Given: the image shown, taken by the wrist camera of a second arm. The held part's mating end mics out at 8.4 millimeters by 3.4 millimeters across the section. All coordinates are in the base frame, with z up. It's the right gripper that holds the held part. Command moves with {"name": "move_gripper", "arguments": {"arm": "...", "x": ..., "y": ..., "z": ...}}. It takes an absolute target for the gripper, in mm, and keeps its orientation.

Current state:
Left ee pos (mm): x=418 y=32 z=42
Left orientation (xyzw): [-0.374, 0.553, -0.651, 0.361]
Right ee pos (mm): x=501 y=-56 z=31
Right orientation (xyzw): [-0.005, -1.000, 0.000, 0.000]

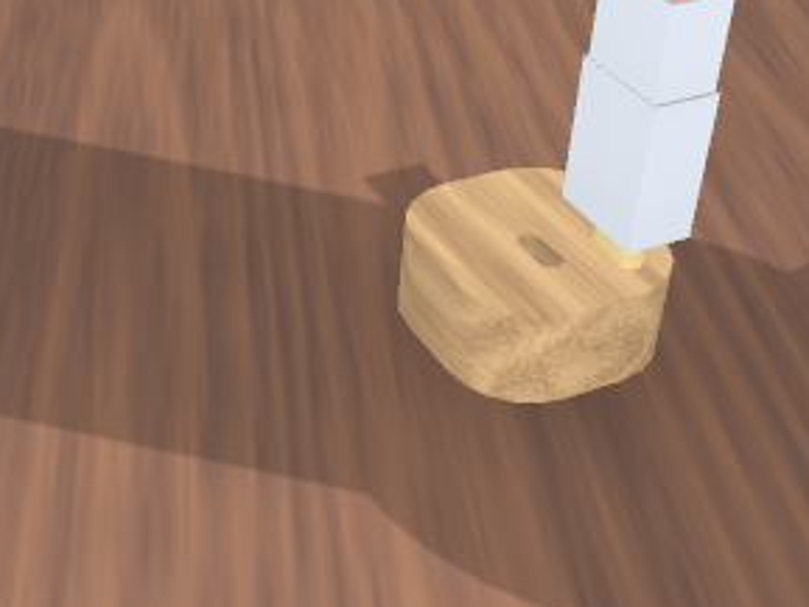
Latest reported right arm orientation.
[-0.005, -1.000, 0.000, 0.000]
